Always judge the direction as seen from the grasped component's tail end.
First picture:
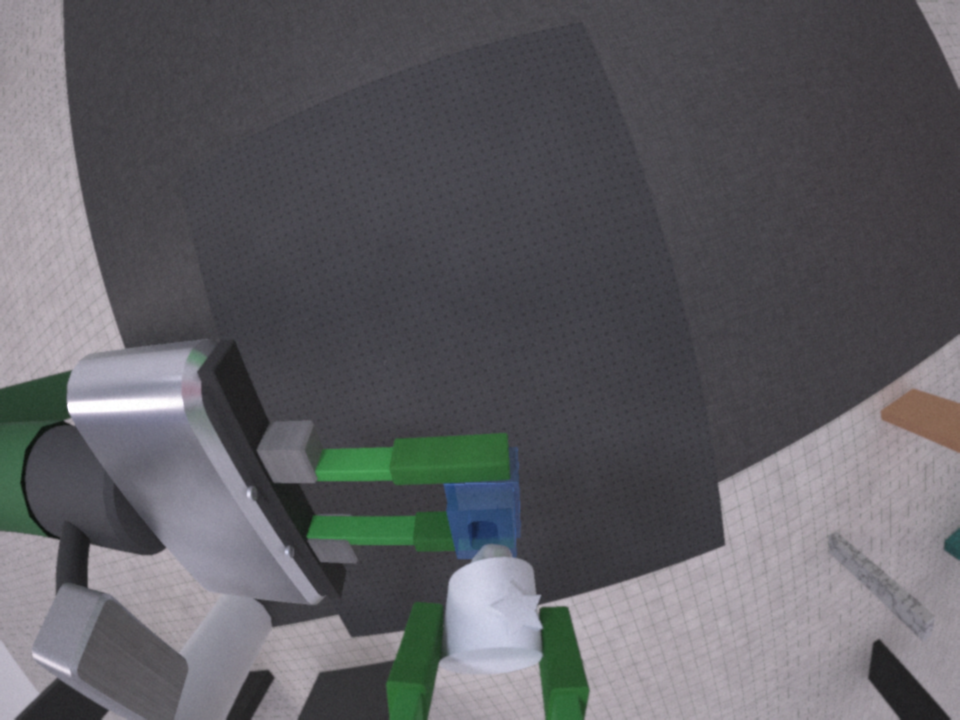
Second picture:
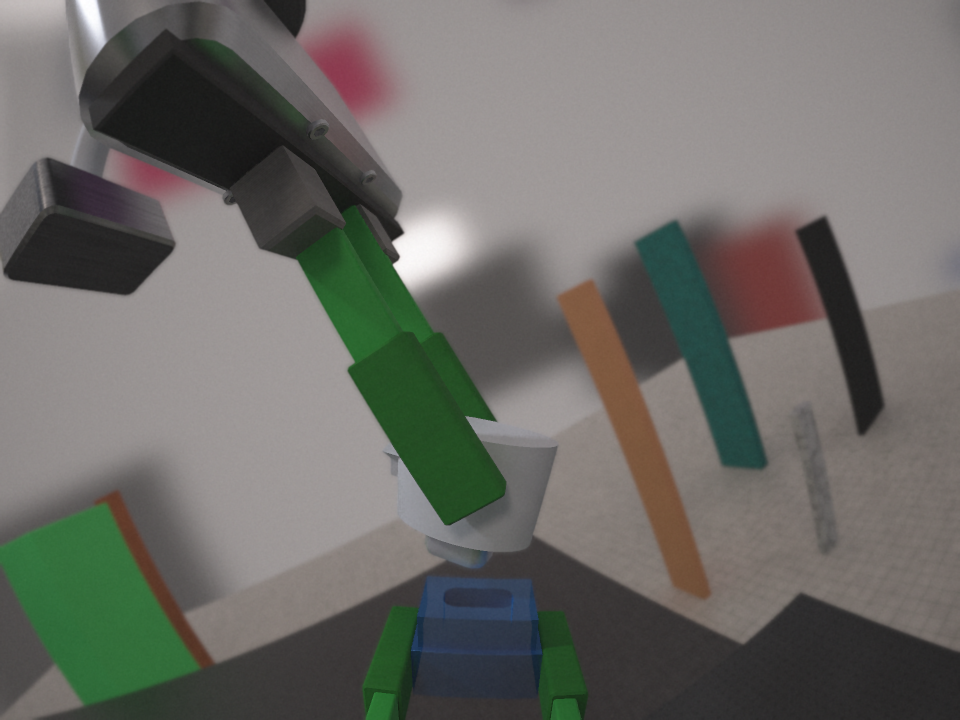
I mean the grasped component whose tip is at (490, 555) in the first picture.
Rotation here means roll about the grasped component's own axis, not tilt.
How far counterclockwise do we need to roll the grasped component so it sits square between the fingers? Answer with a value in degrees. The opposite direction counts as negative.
+20
